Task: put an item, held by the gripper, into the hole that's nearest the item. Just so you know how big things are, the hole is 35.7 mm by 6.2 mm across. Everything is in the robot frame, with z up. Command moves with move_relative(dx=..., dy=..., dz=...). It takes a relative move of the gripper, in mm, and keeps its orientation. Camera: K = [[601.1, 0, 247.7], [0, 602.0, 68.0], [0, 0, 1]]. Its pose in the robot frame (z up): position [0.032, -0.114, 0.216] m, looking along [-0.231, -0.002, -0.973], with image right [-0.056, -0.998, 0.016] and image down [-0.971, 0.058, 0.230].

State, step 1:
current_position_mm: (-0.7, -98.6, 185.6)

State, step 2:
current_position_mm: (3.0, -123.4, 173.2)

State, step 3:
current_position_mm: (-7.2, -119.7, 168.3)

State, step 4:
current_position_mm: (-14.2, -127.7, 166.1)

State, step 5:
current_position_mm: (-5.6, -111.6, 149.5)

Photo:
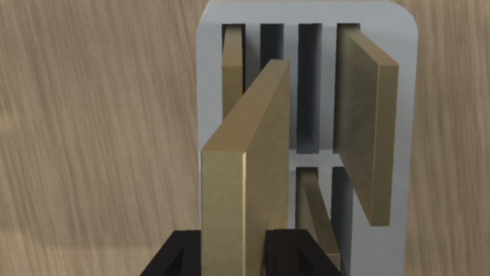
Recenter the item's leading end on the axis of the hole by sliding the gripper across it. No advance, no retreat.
move_relative(dx=0.8, dy=-0.3, dz=0.0)
